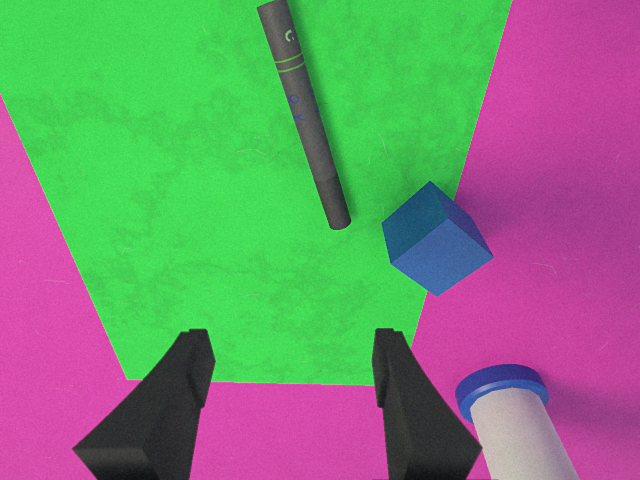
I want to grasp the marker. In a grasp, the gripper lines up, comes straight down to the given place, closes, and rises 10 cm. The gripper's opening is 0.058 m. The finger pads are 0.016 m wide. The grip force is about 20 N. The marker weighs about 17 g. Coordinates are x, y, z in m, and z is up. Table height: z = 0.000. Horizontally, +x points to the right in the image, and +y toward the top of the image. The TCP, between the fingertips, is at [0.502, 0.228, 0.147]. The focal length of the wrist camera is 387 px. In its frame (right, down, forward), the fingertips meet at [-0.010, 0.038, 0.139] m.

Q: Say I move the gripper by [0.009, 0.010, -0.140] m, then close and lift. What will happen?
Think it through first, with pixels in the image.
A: Open fingertips: [271, 154] and [363, 154]
Their height above the table: 0.007 m
Way in: clear.
The fingers overlap it by 0.009 m from their tips.
Width at the pads: 0.020 m
Once gripped, the pads press on it head-on.
Weight: about 17 g
Center of mass: [311, 132], 0.016 m horizontally from the middle of where it's gripped
The pads can hold that.
Answer: It's held firmly, and lifts cleanly.

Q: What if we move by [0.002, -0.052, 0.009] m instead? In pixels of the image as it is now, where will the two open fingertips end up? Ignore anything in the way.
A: [232, 441] and [369, 441]

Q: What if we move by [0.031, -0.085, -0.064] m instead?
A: [307, 347] and [400, 347]

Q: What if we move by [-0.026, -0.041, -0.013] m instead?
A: [175, 379] and [304, 378]

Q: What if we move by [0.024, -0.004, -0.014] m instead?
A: [283, 323] and [430, 322]

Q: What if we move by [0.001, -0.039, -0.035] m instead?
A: [242, 336] and [359, 336]

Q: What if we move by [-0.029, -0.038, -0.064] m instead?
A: [197, 294] and [302, 294]

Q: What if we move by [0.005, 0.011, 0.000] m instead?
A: [222, 324] and [391, 323]
